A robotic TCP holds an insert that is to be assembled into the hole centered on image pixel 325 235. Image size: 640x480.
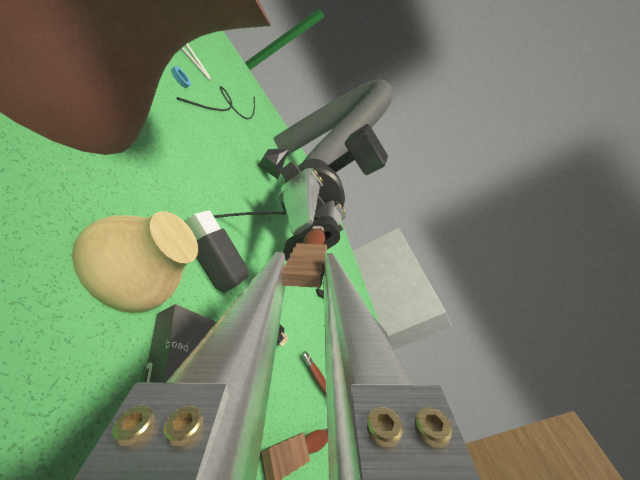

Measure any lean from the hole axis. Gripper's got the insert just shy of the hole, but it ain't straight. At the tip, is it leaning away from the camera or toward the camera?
Away
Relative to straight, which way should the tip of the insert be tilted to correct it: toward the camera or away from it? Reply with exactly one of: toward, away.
toward
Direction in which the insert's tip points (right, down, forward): [0.07, -0.25, 0.97]
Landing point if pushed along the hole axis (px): [317, 227]
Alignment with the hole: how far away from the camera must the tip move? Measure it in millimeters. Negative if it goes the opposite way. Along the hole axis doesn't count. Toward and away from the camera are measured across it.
7.1
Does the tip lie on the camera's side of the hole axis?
Yes
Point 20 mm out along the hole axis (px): [326, 248]
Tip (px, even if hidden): [317, 228]
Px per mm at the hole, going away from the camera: 1.2
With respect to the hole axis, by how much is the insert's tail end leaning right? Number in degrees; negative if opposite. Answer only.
-4
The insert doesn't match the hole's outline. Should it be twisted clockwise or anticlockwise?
anticlockwise
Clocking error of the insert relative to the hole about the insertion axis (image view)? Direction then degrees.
CW 37 deg
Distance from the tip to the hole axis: 9.0 mm
